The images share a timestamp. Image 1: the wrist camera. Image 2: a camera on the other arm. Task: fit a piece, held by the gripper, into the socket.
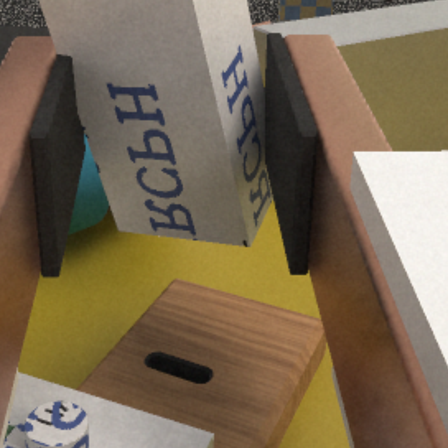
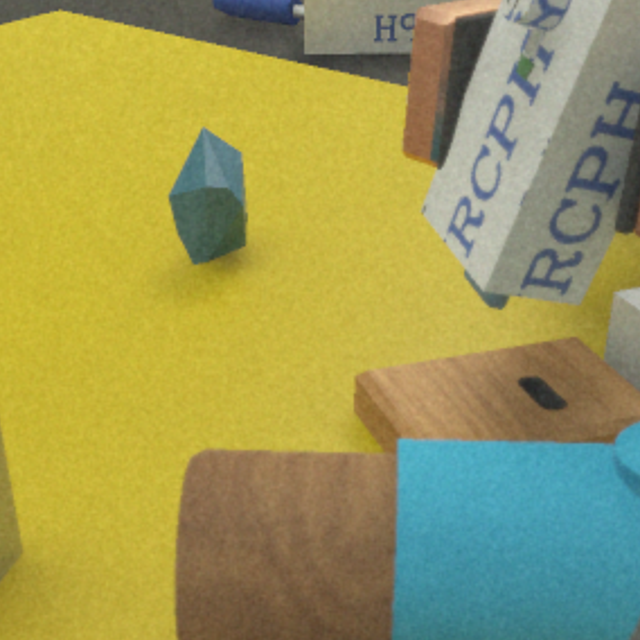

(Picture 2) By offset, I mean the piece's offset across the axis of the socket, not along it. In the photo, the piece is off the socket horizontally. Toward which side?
The left side

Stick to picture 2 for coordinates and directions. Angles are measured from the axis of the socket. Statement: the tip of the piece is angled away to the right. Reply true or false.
false

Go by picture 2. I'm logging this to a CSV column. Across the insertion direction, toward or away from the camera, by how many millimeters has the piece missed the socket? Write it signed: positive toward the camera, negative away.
7

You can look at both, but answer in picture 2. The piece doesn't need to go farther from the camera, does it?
Yes, it does.

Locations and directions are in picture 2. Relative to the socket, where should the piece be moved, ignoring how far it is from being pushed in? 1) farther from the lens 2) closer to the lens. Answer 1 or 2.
1

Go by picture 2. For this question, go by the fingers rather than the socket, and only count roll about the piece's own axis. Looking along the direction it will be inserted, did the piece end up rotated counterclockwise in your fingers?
No
